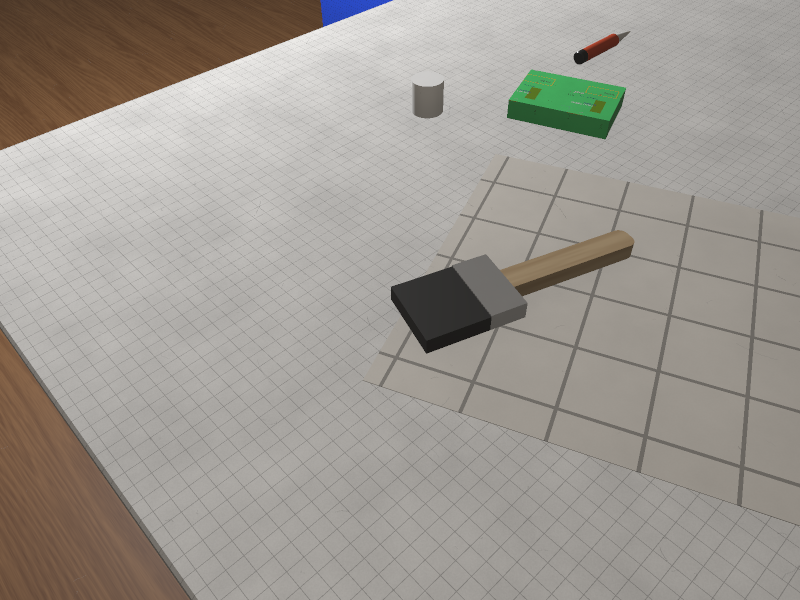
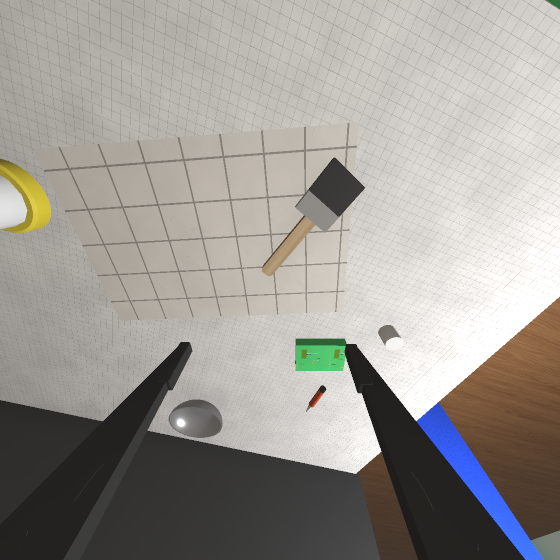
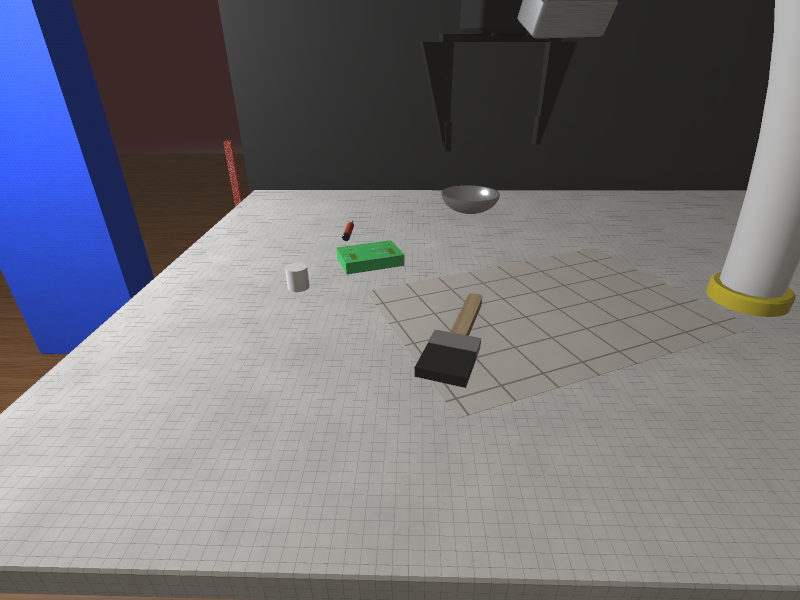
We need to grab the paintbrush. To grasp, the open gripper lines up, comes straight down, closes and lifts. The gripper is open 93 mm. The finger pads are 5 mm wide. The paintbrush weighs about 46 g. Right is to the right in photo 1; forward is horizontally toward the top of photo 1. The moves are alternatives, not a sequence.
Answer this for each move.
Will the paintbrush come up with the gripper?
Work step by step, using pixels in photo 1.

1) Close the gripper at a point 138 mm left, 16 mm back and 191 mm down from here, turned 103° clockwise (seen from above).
Open fingertips: (331, 326) and (423, 249)
Their height above the table: 9 mm
Way in: clear.
Between the pads: nothing. They close 6 mm to the side of it.
Answer: No.

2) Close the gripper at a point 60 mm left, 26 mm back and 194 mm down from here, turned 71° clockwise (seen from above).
Open fingertips: (499, 352) and (502, 251)
Their height above the table: 6 mm
Way in: clear.
The fingers overlap it by 7 mm from their tips.
Width at the pads: 44 mm
Once gripped, the pads press on it about 30° from head-on.
Weight: about 46 g
Center of mass: (499, 286), 5 mm horizontally from the middle of where it's gripped
The pads can hold that.
Answer: Yes.

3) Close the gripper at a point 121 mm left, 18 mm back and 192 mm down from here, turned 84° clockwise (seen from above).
Open fingertips: (379, 338) and (429, 245)
Their height above the table: 8 mm
Way in: clear.
The fingers overlap it by 4 mm from their tips.
They meet a corner or a slope.
That's too steep for friction to hold.
Answer: No.
